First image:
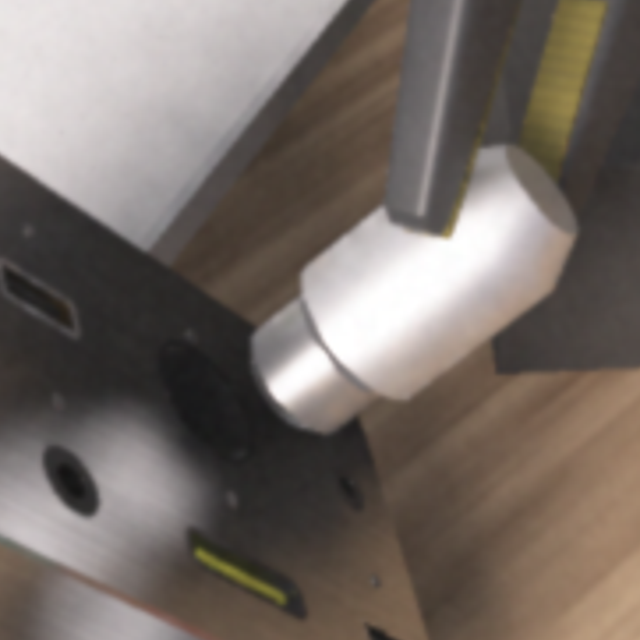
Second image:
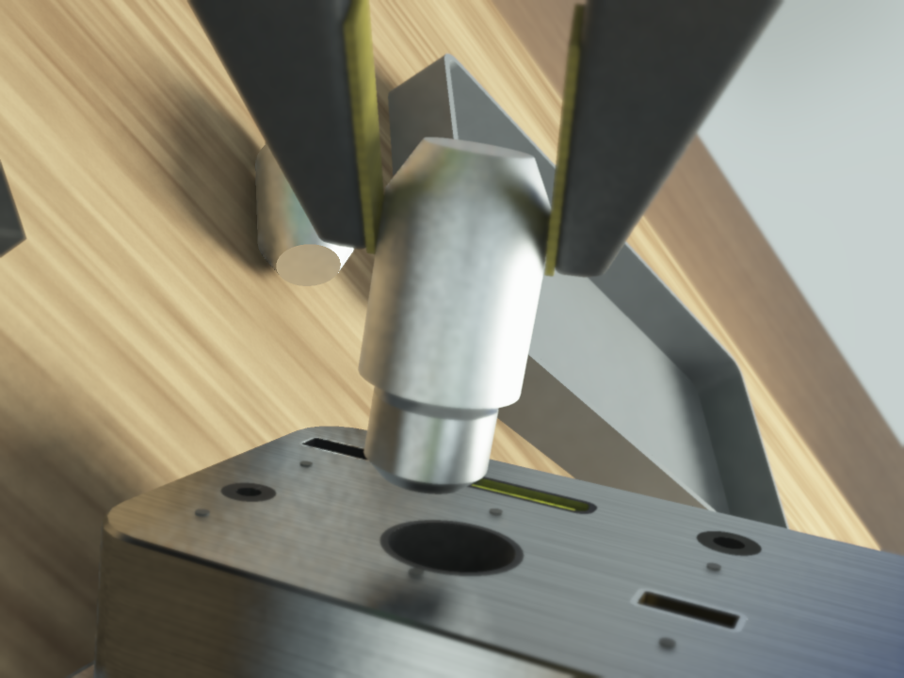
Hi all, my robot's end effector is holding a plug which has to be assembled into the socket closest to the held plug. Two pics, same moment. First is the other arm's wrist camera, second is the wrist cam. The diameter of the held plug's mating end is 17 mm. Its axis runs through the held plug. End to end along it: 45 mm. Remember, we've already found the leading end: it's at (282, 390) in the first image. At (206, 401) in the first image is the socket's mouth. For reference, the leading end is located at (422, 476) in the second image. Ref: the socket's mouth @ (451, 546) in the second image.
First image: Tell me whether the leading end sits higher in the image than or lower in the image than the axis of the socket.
lower
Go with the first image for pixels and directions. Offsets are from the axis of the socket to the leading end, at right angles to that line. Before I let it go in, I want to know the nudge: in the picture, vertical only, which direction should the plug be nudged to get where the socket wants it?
Up
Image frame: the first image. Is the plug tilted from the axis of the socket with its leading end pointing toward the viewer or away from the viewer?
away
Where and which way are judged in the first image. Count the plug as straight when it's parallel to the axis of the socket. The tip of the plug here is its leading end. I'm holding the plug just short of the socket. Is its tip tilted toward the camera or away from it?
Away from the camera.
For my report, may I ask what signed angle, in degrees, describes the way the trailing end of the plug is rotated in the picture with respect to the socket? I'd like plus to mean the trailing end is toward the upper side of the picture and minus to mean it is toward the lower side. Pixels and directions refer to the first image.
+4°
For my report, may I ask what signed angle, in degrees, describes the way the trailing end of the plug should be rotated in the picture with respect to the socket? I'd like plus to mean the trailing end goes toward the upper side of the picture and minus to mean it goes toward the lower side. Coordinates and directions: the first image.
-4°
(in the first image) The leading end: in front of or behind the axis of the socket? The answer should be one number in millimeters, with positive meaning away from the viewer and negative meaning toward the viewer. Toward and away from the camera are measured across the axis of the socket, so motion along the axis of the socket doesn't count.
3.8
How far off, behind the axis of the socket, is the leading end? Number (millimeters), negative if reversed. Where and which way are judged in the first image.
3.8
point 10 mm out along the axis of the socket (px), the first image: (263, 363)
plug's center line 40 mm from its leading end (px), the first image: (509, 215)
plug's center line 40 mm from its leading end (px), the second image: (471, 189)
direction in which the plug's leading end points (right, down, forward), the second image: [-0.16, 0.95, 0.25]
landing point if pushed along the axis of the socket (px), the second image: (416, 534)
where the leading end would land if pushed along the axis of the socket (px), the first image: (234, 422)
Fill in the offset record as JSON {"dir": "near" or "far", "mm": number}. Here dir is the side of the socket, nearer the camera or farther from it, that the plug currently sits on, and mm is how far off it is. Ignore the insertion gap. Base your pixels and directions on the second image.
{"dir": "far", "mm": 2.9}
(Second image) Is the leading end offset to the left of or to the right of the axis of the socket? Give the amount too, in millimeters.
left, 5.1 mm
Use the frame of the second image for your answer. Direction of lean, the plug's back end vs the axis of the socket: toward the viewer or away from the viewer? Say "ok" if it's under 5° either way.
ok
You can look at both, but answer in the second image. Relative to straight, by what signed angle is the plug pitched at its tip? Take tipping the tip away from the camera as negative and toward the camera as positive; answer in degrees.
-3°
